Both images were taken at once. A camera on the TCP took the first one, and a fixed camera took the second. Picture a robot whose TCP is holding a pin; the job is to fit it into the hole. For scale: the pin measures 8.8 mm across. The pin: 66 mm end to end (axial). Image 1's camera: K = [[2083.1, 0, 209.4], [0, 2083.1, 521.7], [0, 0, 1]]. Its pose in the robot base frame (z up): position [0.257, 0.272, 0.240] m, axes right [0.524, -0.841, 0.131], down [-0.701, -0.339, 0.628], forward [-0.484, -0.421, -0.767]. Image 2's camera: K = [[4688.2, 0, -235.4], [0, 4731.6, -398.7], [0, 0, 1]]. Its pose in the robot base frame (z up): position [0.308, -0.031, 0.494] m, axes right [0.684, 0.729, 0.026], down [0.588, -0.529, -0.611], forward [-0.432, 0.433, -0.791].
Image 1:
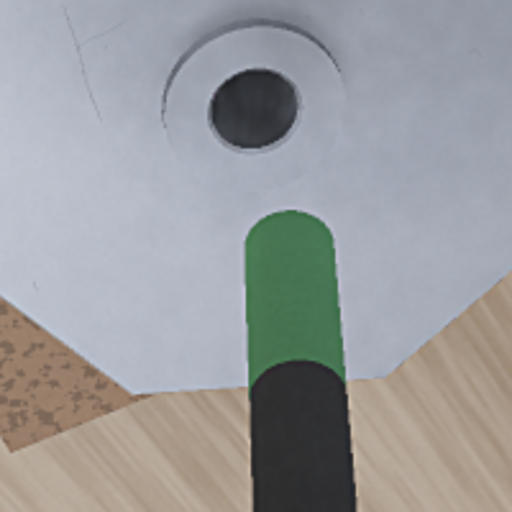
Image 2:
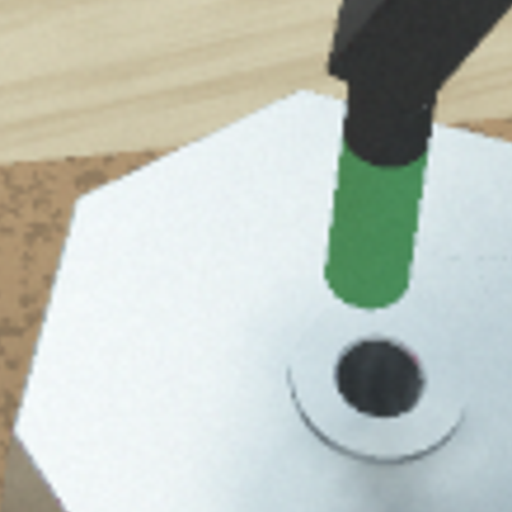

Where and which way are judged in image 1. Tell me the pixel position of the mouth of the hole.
(255, 111)
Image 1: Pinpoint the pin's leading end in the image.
(288, 241)
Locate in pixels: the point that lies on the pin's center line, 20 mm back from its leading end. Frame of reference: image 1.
(296, 369)
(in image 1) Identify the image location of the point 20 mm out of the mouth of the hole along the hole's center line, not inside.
(285, 210)
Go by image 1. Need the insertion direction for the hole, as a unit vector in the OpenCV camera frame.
[-0.13, -0.63, 0.77]
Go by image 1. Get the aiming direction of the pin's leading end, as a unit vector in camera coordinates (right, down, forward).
[-0.01, -0.68, 0.73]
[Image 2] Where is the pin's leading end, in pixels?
(366, 281)
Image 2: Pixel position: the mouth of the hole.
(380, 376)
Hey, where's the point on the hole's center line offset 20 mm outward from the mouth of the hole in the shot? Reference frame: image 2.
(405, 283)
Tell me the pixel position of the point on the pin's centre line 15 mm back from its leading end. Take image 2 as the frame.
(378, 190)
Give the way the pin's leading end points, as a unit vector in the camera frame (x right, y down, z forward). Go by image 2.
[0.00, 0.71, 0.70]
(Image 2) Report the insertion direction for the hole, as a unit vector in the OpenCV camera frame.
[-0.03, 0.61, 0.79]
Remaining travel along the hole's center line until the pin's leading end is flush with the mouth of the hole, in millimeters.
19.3 mm
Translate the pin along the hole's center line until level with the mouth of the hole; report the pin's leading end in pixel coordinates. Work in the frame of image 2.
(343, 371)
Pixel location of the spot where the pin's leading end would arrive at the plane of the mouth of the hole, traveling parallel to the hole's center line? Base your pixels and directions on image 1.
(259, 145)
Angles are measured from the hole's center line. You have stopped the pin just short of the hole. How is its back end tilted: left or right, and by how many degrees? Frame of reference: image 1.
Left, 8°
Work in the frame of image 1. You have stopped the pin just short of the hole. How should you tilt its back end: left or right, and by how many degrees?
Right, 8°
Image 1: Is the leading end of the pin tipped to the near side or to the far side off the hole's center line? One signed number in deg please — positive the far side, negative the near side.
-2
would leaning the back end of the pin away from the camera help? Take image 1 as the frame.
no
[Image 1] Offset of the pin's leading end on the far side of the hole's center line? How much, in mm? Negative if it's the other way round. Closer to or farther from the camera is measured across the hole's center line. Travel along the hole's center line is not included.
3.9
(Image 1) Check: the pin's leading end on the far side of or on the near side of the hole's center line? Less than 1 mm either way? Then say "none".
far side
